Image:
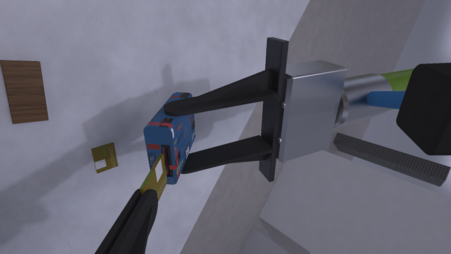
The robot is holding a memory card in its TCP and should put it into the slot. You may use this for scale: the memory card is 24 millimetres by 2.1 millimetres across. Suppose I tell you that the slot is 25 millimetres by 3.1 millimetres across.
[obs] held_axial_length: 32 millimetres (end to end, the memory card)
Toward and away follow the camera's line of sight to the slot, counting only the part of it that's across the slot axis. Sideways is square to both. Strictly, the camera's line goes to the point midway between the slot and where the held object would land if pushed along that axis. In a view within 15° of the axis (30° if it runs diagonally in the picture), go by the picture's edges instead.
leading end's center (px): (164, 168)
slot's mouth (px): (166, 162)
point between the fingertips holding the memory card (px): (150, 195)
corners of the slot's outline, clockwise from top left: (162, 147), (167, 147), (170, 176), (166, 176)
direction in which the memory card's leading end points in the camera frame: [0.10, -0.48, 0.87]
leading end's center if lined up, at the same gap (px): (164, 168)
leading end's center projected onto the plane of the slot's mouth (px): (166, 162)
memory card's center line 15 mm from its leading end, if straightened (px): (156, 183)
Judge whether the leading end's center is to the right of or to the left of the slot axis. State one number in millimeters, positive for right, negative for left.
0
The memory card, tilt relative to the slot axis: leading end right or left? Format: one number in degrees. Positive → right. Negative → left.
0
